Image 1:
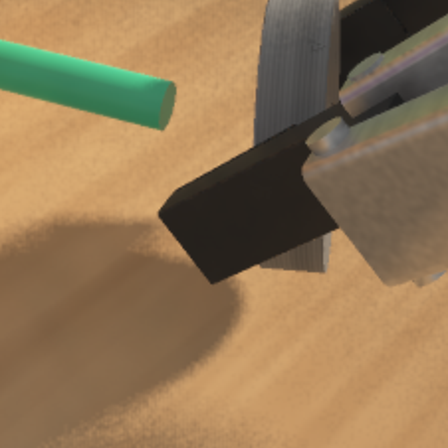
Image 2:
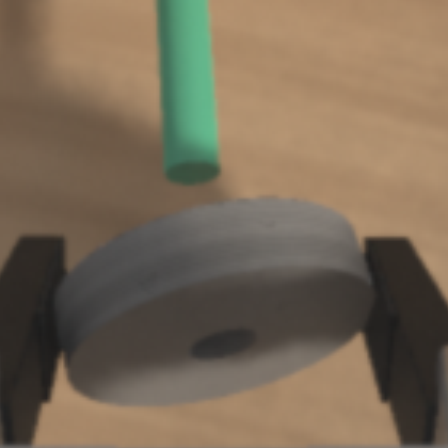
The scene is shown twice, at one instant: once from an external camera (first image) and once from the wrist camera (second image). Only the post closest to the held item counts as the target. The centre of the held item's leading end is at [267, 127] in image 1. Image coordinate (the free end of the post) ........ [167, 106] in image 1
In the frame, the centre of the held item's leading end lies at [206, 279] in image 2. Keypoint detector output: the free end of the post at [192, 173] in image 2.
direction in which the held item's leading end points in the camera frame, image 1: [-0.98, -0.03, 0.21]
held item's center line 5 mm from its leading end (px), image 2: [216, 316]
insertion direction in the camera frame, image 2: [-0.07, -0.95, 0.30]
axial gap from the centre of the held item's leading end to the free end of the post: 14.0 mm
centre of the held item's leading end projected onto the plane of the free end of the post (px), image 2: [199, 173]
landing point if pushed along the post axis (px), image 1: [169, 103]
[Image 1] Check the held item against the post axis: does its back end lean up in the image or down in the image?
up
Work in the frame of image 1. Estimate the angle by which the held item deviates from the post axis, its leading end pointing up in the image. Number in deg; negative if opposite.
-10.4
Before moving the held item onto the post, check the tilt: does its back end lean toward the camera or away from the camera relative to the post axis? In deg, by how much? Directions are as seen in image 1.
5.2° away
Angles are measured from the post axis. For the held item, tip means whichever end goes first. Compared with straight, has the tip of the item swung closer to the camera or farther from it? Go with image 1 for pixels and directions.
closer
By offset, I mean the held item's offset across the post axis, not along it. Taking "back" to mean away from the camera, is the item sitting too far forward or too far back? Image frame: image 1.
too far back
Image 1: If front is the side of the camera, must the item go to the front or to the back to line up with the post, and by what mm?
To the front, 0.7 mm.
